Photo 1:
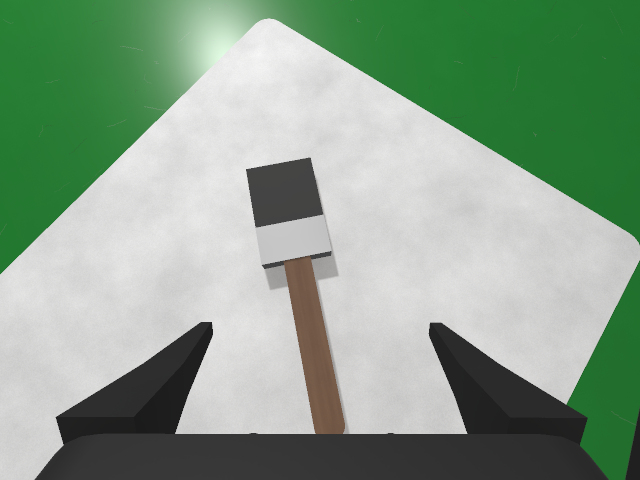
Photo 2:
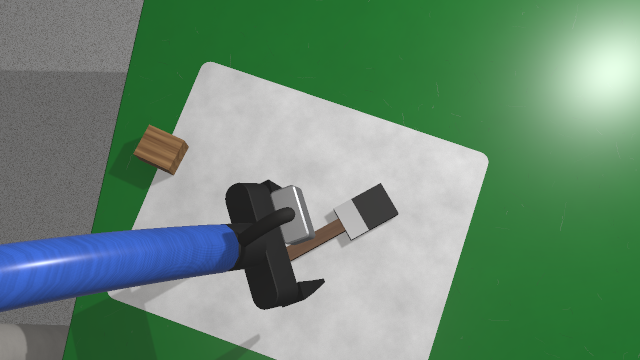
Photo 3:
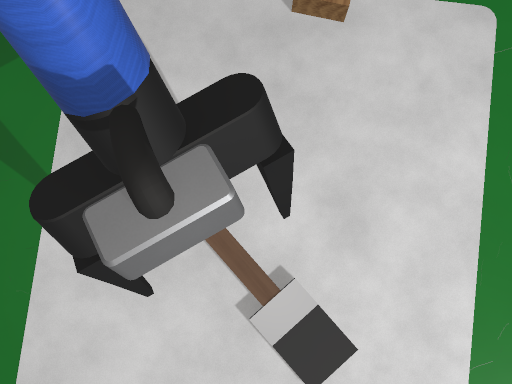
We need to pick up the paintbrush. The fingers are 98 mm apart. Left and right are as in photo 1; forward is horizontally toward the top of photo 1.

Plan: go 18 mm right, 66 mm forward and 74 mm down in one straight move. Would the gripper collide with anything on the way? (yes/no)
yes
